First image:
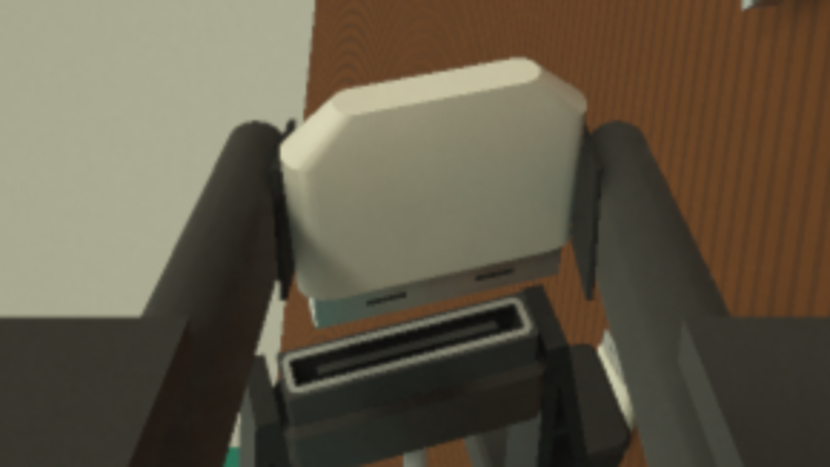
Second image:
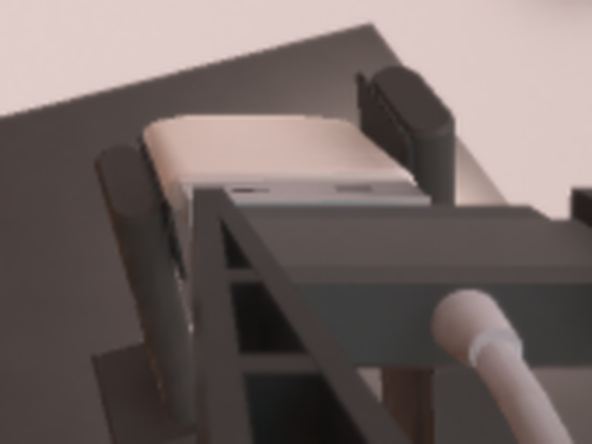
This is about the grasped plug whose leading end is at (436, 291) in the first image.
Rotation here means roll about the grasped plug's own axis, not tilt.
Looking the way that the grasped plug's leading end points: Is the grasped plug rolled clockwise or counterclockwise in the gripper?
counterclockwise

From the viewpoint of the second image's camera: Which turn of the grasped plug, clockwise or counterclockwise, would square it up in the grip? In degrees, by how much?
counterclockwise, 16.7 degrees
